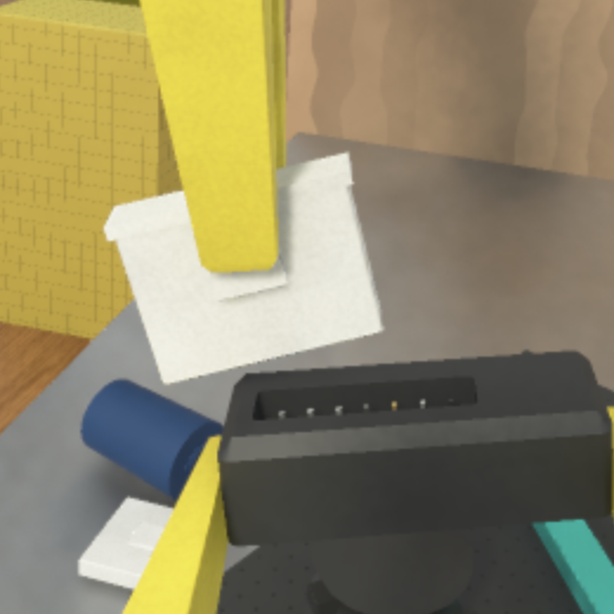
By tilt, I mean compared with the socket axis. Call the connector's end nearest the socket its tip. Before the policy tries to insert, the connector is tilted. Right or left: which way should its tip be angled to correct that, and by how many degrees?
Left, 9 degrees
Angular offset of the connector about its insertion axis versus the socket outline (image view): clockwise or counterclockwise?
counterclockwise
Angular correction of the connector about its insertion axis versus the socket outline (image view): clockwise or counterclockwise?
clockwise
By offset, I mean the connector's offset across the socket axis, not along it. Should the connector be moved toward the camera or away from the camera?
toward the camera
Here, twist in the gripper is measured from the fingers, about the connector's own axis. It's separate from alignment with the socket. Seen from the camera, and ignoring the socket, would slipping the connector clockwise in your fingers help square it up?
Yes
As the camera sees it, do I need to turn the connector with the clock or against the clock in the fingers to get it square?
with
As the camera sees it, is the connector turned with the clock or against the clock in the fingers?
against
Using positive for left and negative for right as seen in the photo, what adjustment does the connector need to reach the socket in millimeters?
-12.6 mm
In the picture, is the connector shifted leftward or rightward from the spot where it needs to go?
It's shifted leftward.
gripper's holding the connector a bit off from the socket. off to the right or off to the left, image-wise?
to the left
